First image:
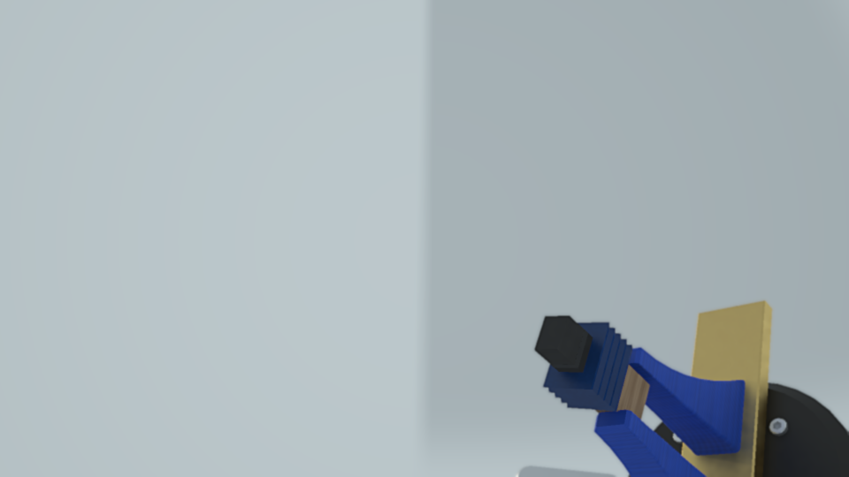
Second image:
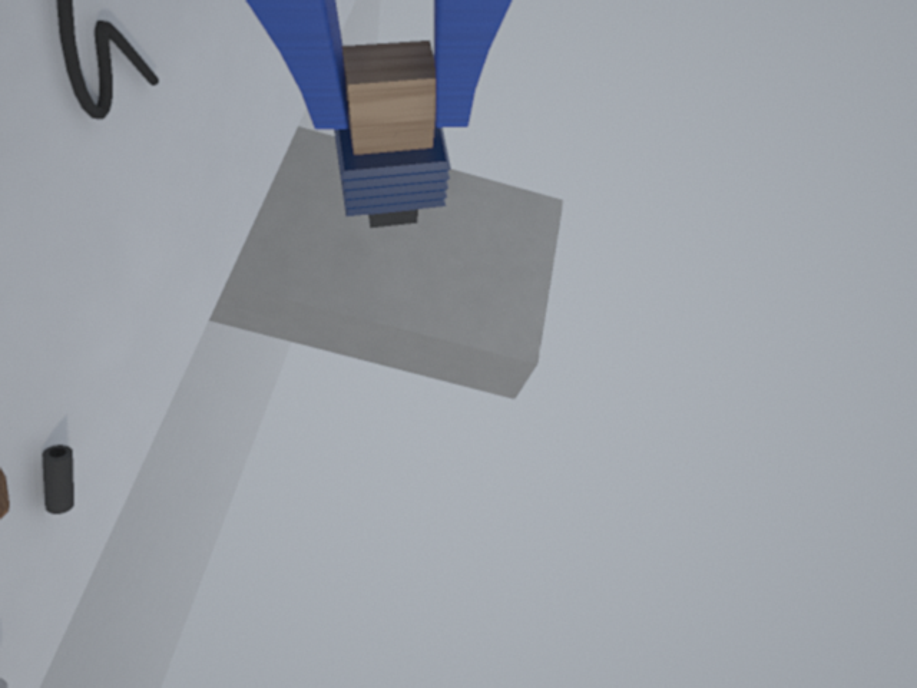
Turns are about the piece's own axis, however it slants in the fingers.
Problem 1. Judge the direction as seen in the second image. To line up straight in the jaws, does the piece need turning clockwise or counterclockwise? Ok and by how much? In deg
clockwise, 8 deg
